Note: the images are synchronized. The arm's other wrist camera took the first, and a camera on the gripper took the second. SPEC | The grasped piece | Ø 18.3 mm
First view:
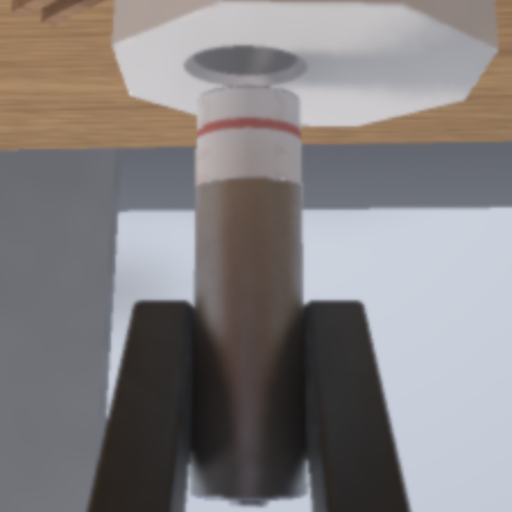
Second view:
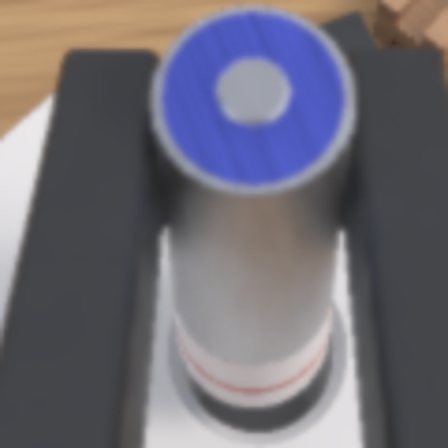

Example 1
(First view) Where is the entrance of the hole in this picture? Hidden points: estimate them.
(245, 67)
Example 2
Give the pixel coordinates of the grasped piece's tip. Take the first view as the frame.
(248, 100)
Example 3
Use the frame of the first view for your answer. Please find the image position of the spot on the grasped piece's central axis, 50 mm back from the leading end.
(248, 395)
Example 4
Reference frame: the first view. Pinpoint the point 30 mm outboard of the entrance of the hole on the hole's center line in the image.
(243, 233)
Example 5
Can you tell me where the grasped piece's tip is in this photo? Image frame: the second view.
(253, 327)
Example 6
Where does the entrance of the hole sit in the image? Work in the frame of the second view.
(257, 347)
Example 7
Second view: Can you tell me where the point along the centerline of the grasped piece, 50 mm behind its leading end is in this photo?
(253, 162)
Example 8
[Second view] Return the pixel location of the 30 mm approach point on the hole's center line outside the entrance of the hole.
(261, 262)
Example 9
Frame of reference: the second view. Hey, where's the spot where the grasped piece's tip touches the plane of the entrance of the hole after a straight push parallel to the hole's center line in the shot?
(252, 343)
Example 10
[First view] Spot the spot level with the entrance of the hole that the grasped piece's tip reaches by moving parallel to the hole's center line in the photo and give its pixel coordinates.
(249, 68)
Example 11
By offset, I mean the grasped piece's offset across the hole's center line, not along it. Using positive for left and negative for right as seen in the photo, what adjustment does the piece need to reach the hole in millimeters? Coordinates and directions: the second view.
-0.7 mm
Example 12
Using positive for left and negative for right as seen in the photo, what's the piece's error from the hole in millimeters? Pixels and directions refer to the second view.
+0.7 mm
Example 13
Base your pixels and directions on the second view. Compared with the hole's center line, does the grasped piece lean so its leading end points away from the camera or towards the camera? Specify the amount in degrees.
0°
